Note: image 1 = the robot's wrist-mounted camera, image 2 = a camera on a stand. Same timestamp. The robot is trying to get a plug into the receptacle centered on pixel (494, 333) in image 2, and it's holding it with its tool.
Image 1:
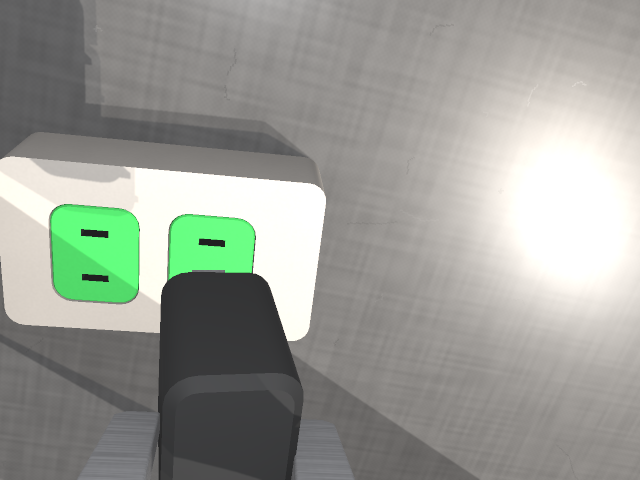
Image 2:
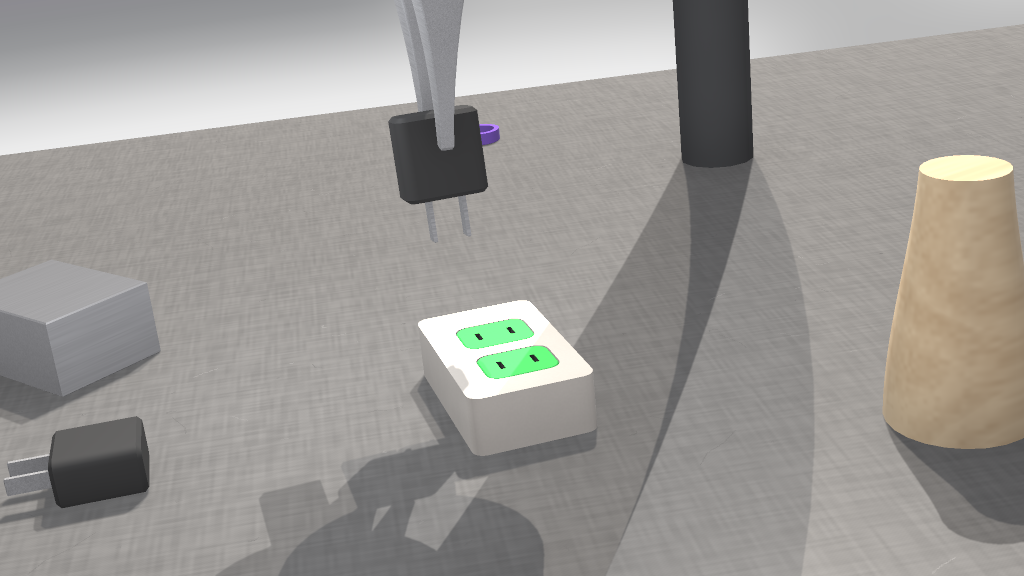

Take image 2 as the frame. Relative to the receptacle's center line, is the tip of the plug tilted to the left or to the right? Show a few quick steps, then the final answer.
Tip at x=451, y=238
30 mm back along its center line: x=438, y=158
If it were straight, that would be at x=442, y=160
The difference has a component of 3.0 px to the left
At about 2.75 px/mm, that's 3.0 / 2.75 = 1.1 mm
Its back end leans asin(1.1 / 30) = 2° that way, so its tip points to the right
Answer: right
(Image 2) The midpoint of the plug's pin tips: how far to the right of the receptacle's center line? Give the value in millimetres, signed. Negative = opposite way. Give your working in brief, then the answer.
Tip at x=451, y=238, receptacle at x=494, y=333
Gap along the axis ≈ 40.4 mm
Pushed straight in, it lands at x=462, y=338
Its miss has a component of 32.5 px to the left
Scale that way ≈ 2.62 px/mm
Offset = 32.5 / 2.62 = 12.4 mm
Answer: -12.4
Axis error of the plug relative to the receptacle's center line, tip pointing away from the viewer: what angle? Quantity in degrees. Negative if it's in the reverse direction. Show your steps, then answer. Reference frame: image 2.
If it were straight, the plug would be seen about 71° from end-on
It's seen about 80° from end-on
Its back end leans 80 - 71 = 9° away from the viewer, so its tip points toward the viewer
Answer: -9
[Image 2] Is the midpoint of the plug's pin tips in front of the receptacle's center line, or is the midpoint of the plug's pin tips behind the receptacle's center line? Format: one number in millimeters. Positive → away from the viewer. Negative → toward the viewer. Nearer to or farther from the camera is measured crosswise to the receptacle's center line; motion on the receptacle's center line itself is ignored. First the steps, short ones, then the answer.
Image 2: tip at x=451, y=238, receptacle at x=494, y=333
Image 1: tip at x=206, y=300, receptacle at x=210, y=264
Let g be the gap along the axis, d the offset away from image 2's camera, and s the offset to the right in image 2
s ≈ -12.4 mm
In image 2 it looks 36.7 mm out along the axis: 0.92 g + 0.39 d = 36.7
In image 1 it looks 0.4 mm across the axis (right is positive): 0.99 d - 0.14 s = 0.4
Solving: g = 40.5 mm, d = -1.3 mm
Answer: -1.3
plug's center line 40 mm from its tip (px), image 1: x=225, y=439
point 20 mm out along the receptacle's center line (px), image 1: x=204, y=302
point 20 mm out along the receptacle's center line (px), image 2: x=489, y=284
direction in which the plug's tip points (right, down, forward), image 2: [0.14, 0.97, 0.22]
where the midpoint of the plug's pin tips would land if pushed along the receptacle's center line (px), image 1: x=219, y=221
